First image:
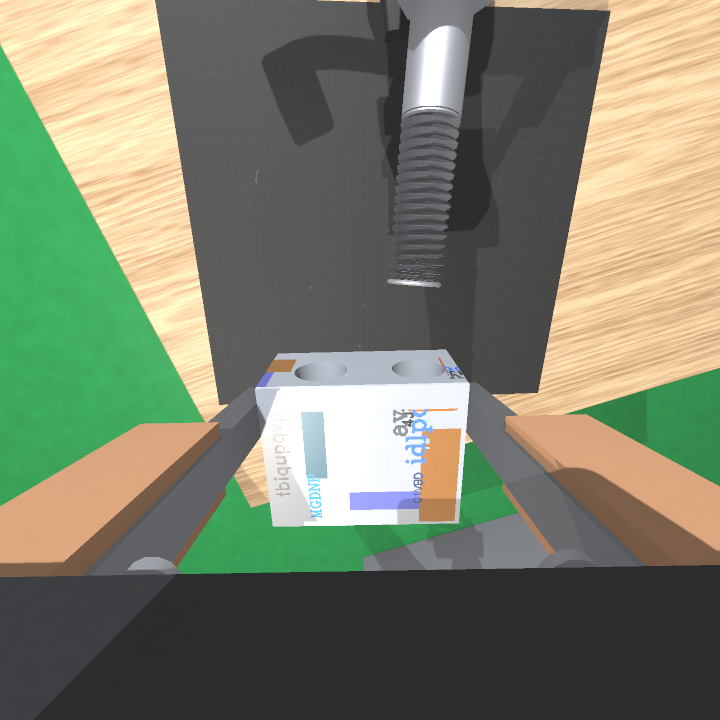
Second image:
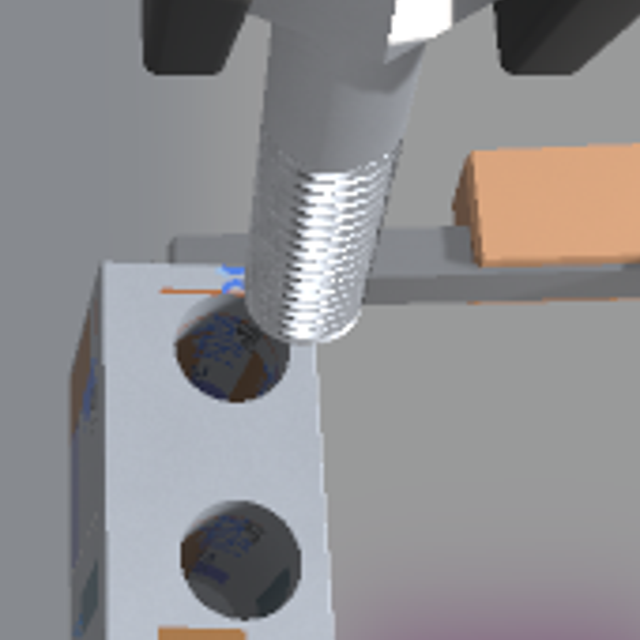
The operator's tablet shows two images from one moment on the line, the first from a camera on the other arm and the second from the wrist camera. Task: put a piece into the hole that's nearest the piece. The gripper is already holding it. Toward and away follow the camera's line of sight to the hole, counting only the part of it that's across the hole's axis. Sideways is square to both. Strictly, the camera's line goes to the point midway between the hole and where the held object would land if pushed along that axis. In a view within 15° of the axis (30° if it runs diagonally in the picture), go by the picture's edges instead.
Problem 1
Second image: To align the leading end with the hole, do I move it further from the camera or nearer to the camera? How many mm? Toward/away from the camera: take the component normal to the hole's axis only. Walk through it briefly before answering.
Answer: The second image: leading end at (302, 294), hole at (231, 347)
The first image: leading end at (413, 285), hole at (418, 368)
Let g be the gap along the axis, d the offset away from the second image's camera, and s the offset to the right in the second image
s ≈ 5.1 mm
In the second image it looks 10.4 mm out along the axis: 0.39 g + 0.92 d - 0.02 s = 10.4
In the first image it looks 23.9 mm out along the axis: 0.93 g - 0.12 d - 0.34 s = 23.9
Solving: g = 27.5 mm, d = -0.3 mm
So: 0.3 mm further

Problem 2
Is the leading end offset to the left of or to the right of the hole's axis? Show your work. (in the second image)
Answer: Leading end at (302, 294), hole at (231, 347)
Gap along the axis ≈ 27.5 mm
Pushed straight in, it lands at (262, 365)
Its miss has a component of 35.2 px to the right
Scale that way ≈ 6.96 px/mm
Offset = 35.2 / 6.96 = 5.1 mm
So: Right

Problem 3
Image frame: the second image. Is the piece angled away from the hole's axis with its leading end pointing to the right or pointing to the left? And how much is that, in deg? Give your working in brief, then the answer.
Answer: Leading end at (302, 294)
50 mm back along its center line: (341, 74)
If it were straight, that would be at (405, 115)
The difference has a component of 76.4 px to the left
At about 9.67 px/mm, that's 76.4 / 9.67 = 7.9 mm
Its back end leans asin(7.9 / 50) = 9° that way, so its leading end points to the right
So: 9° right

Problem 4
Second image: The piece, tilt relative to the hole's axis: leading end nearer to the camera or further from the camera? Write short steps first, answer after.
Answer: If it were straight, the piece would be seen about 26° from end-on
It's seen about 28° from end-on
Its back end leans 28 - 26 = 2° further from the camera, so its leading end points nearer to the camera
So: Nearer
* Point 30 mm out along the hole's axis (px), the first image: (420, 274)
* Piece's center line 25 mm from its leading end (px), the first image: (423, 192)
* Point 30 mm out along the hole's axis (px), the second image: (272, 267)
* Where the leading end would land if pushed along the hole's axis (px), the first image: (411, 373)

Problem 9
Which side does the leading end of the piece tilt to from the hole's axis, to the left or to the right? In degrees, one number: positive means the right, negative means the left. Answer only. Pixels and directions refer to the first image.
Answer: -5
